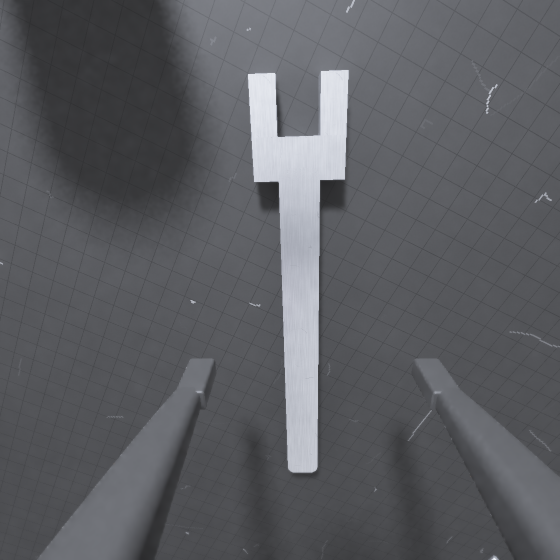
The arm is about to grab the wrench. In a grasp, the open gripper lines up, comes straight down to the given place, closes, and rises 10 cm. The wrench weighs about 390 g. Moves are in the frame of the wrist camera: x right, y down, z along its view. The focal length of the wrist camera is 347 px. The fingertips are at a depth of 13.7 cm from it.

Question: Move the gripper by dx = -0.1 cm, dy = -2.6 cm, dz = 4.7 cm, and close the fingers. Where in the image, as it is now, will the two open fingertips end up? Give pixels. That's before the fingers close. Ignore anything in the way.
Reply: (230, 295) and (375, 295)

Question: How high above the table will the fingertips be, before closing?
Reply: 0.3 cm

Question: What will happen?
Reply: It's held firmly, and lifts cleanly.
